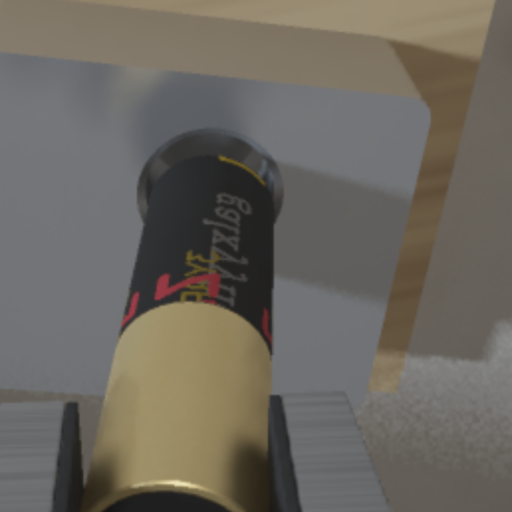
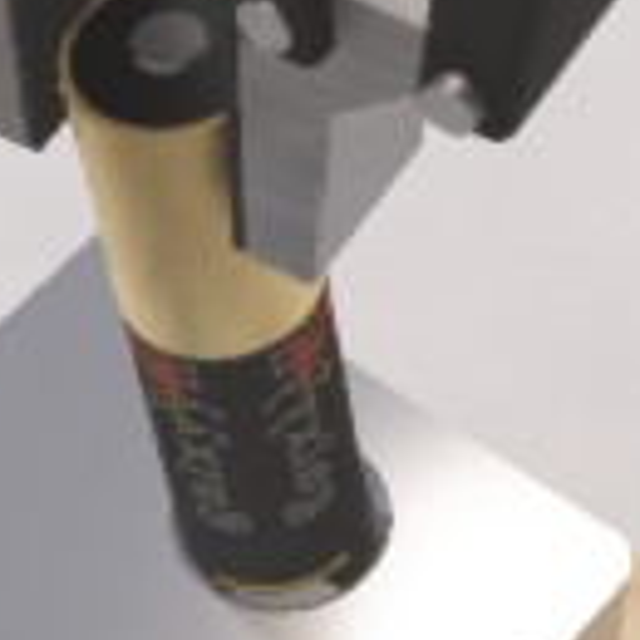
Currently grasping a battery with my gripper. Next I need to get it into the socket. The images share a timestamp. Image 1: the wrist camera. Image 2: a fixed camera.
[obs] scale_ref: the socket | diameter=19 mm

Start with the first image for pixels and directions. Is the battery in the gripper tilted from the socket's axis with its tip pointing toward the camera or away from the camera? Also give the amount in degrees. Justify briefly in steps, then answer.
If it were straight, the battery would be seen about 28° from end-on
It's seen about 30° from end-on
Its rear end leans 30 - 28 = 2° away from the camera, so its tip points toward the camera
Answer: Toward, 2°
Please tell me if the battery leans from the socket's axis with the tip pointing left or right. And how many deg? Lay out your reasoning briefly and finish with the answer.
Tip at (211, 210)
50 mm back along its center line: (183, 447)
If it were straight, that would be at (233, 435)
The difference has a component of 51.2 px left
At about 9.6 px/mm, that's 51.2 / 9.6 = 5.3 mm
Its rear end leans asin(5.3 / 50) = 6° that way, so its tip points right
Answer: Right, 6°
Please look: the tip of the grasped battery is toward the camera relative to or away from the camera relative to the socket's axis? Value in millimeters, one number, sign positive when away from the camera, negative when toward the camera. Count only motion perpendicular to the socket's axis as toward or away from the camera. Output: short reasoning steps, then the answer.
The first image: tip at (211, 210), socket at (210, 195)
The second image: tip at (274, 516), socket at (281, 517)
Let g be the gap along the axis, d the offset away from the first image's camera, and s the offset to the right in the first image
s ≈ -0.1 mm
In the first image it looks 2.1 mm out along the axis: 0.46 g + 0.89 d = 2.1
In the second image it looks 0.1 mm out along the axis: 0.55 g - 0.73 d - 0.4 s = 0.1
Solving: g = 1.9 mm, d = 1.4 mm
Answer: 1.4
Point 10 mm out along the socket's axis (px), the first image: (213, 228)
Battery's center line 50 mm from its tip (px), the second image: (198, 173)
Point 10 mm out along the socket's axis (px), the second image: (279, 459)
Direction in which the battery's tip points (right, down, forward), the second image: [0.09, 0.57, 0.82]
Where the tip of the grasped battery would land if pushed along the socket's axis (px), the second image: (274, 527)
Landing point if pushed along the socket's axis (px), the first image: (210, 203)
